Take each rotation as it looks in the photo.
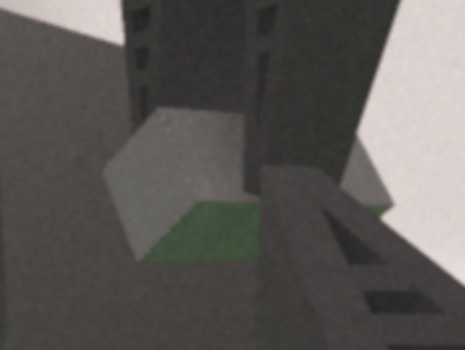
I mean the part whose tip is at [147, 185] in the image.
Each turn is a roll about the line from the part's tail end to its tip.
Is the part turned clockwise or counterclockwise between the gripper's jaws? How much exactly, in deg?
29° counterclockwise
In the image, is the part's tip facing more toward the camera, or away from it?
Toward
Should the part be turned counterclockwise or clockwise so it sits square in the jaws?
Clockwise
